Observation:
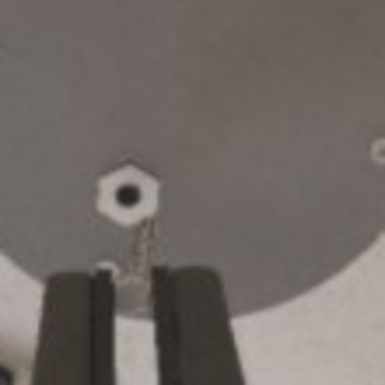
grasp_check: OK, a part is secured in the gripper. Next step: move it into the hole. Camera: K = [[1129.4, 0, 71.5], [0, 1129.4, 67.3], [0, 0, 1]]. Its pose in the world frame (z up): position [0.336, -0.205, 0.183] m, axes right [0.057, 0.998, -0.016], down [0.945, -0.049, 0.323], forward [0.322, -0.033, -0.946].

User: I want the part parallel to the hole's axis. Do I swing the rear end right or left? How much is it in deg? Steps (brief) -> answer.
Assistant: Leading end at (146, 225)
20 mm back along its center line: (136, 273)
If it were straight, that would be at (153, 294)
The difference has a component of 15.1 px left
At about 7.53 px/mm, that's 15.1 / 7.53 = 2.0 mm
Its rear end leans asin(2.0 / 20) = 6° that way, so its leading end points right
So: 6 degrees right

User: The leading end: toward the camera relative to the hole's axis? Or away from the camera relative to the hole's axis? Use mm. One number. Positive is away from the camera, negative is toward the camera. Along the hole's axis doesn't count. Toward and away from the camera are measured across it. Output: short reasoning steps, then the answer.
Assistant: Leading end at (146, 225), hole at (128, 195)
Gap along the axis ≈ 8.3 mm
Pushed straight in, it lands at (143, 201)
Its miss has a component of 7.3 px away from the camera
Scale that way ≈ 5.8 px/mm
Offset = 7.3 / 5.8 = 1.3 mm
So: 1.3

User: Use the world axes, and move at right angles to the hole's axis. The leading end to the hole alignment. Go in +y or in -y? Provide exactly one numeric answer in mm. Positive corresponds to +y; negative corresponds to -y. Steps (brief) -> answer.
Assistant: Move right ≈ -2.4 mm, along [-0.04, 1.00, 0.00]
Move away from the camera ≈ -1.3 mm, along [1.00, 0.04, 0.00]
y: -2.4 × 1.0 + -1.3 × 0.04 = -2.5 mm
So: -2.5

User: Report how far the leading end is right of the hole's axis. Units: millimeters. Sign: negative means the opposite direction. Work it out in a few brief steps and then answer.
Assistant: Leading end at (146, 225), hole at (128, 195)
Gap along the axis ≈ 8.3 mm
Pushed straight in, it lands at (143, 201)
Its miss has a component of 15.1 px right
Scale that way ≈ 6.39 px/mm
Offset = 15.1 / 6.39 = 2.4 mm
So: 2.4

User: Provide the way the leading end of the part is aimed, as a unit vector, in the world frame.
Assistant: [0.15, 0.11, -0.98]

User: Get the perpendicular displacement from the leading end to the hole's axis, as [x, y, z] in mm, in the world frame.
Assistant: [-1.2, -2.4, 0.0]

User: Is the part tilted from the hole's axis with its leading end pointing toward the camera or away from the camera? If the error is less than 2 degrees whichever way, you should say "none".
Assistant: away

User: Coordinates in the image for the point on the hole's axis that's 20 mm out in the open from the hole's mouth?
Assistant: (132, 257)

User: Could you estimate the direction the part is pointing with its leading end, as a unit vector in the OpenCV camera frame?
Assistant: [0.13, -0.18, 0.97]
